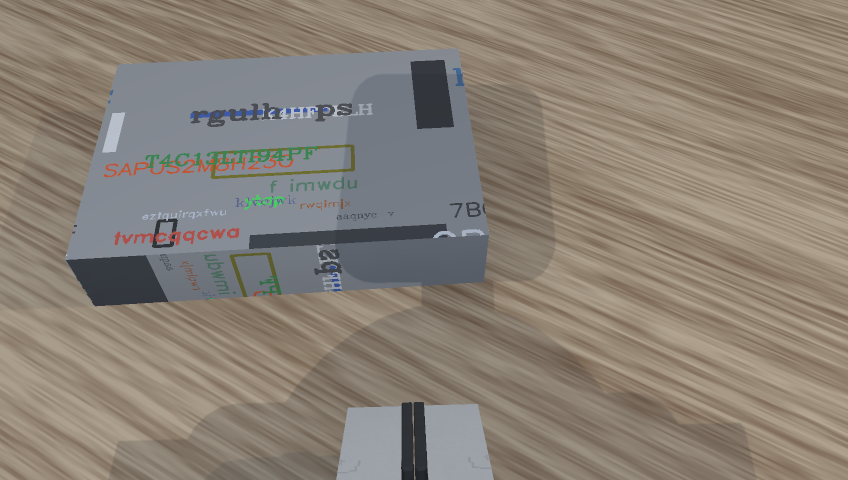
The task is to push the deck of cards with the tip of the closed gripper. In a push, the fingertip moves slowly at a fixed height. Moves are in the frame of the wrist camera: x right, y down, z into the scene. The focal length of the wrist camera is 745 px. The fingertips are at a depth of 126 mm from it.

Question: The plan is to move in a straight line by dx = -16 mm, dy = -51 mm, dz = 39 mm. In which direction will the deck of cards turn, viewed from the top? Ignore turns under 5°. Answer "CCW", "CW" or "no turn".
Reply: CCW
